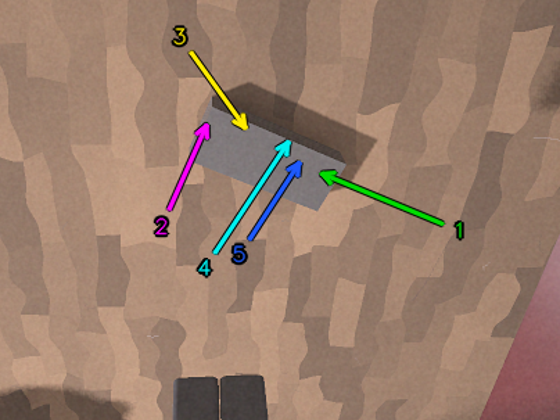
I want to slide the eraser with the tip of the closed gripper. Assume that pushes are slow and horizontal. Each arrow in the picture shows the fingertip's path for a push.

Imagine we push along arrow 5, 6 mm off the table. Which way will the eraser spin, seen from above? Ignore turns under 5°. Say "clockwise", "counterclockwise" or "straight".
counterclockwise
